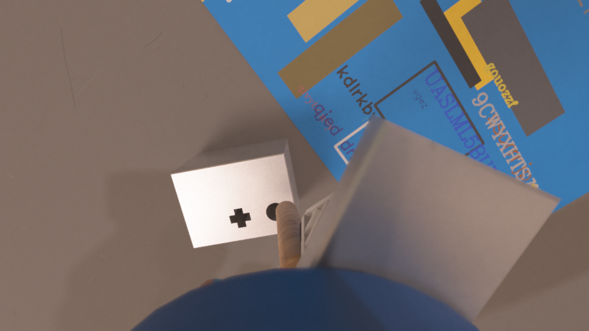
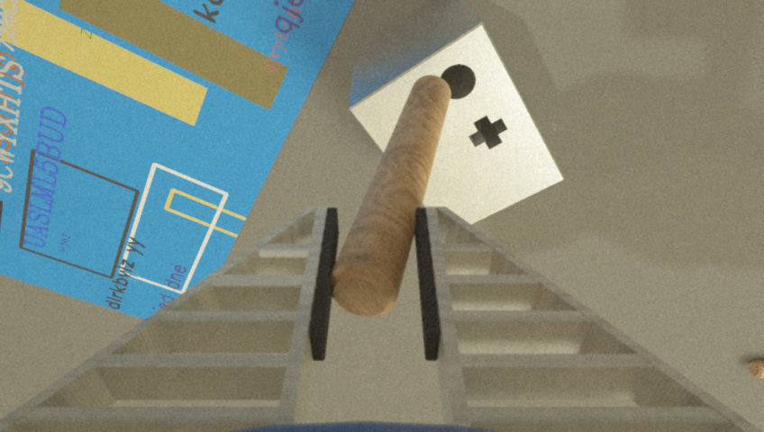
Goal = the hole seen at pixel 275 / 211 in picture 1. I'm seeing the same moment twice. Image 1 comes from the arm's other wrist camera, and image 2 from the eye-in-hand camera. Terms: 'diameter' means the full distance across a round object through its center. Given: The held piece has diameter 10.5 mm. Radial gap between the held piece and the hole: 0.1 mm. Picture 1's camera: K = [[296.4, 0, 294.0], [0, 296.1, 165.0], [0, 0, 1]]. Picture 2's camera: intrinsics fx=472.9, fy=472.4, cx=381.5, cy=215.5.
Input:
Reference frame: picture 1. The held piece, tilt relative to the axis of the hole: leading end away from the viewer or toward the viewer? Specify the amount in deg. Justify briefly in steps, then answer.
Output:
Leading end at x=286, y=210
50 mm back along its center line: x=294, y=243
If it were straight, that would be at x=281, y=272
The difference has a component of 28.2 px toward the viewer
At about 2.66 px/mm, that's 28.2 / 2.66 = 10.6 mm
Its tail end leans asin(10.6 / 50) = 12° that way, so its leading end points away from the viewer
Answer: 12° away
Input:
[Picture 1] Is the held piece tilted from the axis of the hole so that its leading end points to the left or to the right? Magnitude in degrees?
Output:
3° left
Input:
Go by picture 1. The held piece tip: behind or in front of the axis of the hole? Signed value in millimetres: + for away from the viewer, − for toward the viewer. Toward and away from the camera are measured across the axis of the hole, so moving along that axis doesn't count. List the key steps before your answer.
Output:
Picture 1: leading end at x=286, y=210, hole at x=275, y=211
Picture 2: leading end at x=431, y=92, hole at x=457, y=82
Let g be the gap along the axis, d the offset away from picture 1's camera, and s the offset to the right in picture 1
s ≈ 5.4 mm
In picture 1 it looks -1.3 mm out along the axis: 0.42 g + 0.91 d - 0.04 s = -1.3
In picture 2 it looks -7.2 mm across the axis (right is positive): 1.0 d + 0.1 s = -7.2
Solving: g = 14.2 mm, d = -7.7 mm
Answer: -7.7
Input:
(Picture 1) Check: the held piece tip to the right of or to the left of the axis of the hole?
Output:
right
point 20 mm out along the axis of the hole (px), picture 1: x=273, y=229
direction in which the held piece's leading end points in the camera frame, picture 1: [-0.08, -0.06, 0.99]
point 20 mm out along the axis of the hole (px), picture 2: x=467, y=112
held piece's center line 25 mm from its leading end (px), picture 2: x=415, y=137
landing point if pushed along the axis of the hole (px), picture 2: x=427, y=72
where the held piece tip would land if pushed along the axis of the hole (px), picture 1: x=287, y=199
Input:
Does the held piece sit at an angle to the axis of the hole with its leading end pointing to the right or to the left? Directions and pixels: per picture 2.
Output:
right
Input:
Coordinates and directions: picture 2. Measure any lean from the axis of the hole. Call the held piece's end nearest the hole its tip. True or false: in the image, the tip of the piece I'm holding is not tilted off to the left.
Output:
True
